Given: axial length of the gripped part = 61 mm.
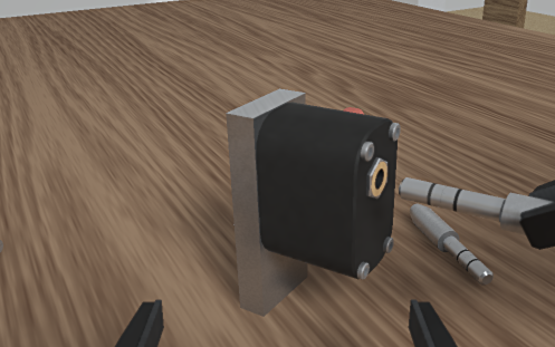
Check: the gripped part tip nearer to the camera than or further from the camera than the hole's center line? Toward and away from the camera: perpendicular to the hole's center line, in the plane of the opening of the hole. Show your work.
Tip at (401,187), hole at (379,179)
Gap along the axis ≈ 10.6 mm
Pushed straight in, it lands at (368,179)
Its miss has a component of 10.2 px nearer to the camera
Scale that way ≈ 1.28 px/mm
Offset = 10.2 / 1.28 = 8.0 mm
=> Nearer
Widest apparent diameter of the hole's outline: 21 px
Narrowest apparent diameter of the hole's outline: 8 px
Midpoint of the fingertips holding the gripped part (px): (531,218)
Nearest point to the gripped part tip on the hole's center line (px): (411,186)
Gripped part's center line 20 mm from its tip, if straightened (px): (469,202)
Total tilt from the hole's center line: 0°
